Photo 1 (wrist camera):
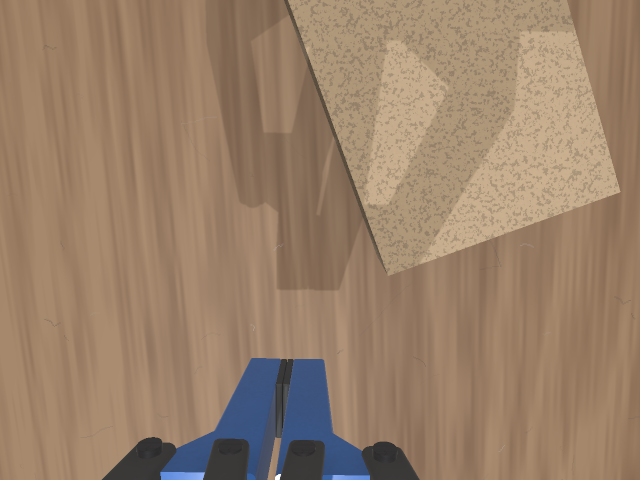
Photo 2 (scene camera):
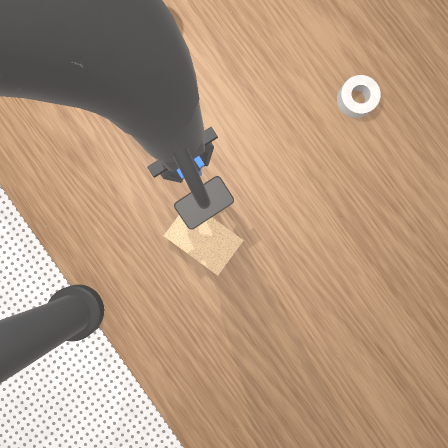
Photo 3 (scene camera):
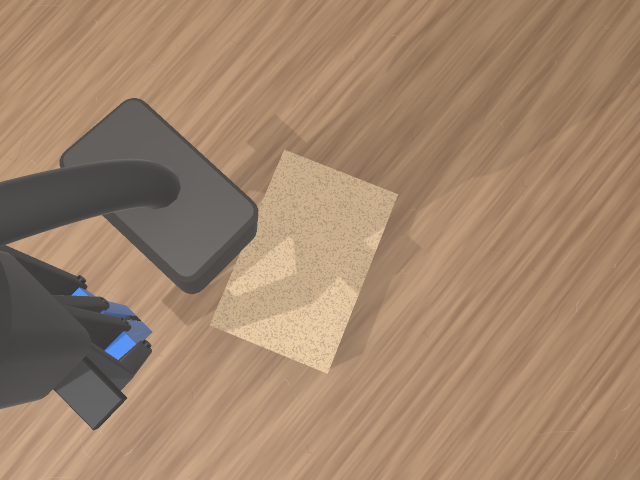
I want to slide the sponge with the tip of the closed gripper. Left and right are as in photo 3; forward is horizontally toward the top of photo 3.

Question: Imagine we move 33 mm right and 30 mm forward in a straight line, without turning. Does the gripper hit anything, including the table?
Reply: No.
